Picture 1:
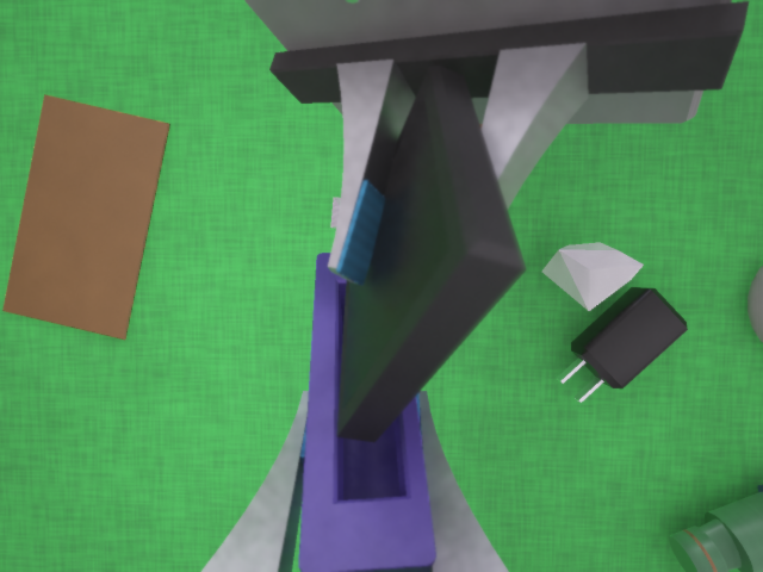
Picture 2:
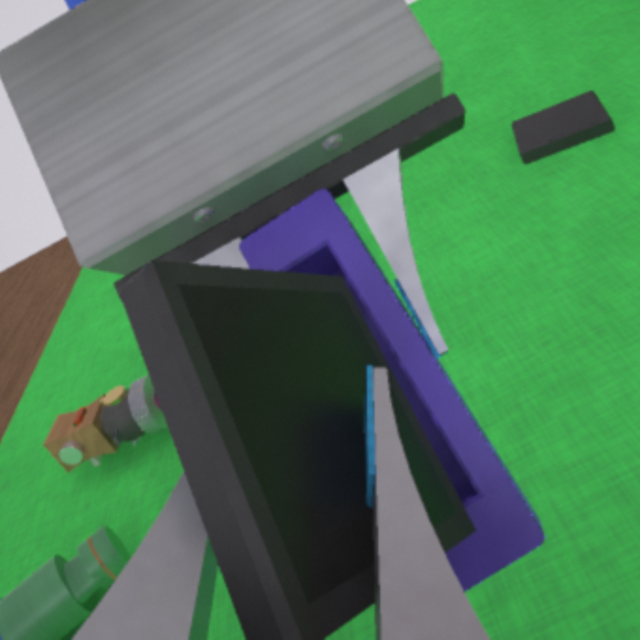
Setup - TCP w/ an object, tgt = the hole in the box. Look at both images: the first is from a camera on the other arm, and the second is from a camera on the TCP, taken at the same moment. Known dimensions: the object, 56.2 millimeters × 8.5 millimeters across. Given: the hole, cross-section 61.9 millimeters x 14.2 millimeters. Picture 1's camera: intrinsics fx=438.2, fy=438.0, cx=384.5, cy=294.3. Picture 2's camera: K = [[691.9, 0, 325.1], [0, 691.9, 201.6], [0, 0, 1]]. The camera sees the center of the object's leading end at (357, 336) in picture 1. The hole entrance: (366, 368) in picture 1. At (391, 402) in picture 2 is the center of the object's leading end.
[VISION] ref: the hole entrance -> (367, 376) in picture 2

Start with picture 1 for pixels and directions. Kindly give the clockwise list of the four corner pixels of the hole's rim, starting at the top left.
(338, 281), (386, 279), (406, 494), (336, 499)

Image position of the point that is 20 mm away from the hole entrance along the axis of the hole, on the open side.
(364, 317)

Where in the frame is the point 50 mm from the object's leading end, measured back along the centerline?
(445, 179)

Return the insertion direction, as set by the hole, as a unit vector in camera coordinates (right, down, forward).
[-0.01, 0.68, 0.74]

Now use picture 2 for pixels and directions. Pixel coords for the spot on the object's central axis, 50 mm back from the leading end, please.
(234, 437)

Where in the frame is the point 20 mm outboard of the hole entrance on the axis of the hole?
(347, 366)

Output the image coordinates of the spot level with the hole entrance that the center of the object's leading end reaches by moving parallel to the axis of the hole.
(393, 403)

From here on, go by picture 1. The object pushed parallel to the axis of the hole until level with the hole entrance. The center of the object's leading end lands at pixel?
(358, 343)

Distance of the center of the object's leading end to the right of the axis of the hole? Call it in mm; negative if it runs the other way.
-1.8

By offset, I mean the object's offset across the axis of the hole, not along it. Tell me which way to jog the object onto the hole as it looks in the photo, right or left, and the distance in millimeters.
Right, 1.8 millimeters

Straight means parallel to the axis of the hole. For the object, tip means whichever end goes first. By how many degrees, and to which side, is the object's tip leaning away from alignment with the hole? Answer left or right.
20 degrees, left

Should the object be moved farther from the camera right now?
No

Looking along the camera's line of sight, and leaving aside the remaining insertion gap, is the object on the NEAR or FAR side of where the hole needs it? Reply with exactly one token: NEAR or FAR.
FAR

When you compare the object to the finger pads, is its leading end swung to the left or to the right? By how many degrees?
left, 32 degrees

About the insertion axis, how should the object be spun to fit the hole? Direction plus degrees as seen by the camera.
CCW 3°

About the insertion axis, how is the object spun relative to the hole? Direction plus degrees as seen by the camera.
CW 3°

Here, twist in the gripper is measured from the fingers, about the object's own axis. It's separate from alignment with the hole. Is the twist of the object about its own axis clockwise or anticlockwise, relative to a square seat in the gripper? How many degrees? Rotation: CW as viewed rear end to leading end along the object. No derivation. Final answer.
anticlockwise, 33 degrees

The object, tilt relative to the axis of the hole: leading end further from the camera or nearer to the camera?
further

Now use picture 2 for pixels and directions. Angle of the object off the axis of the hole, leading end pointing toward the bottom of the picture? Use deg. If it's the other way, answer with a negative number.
-8
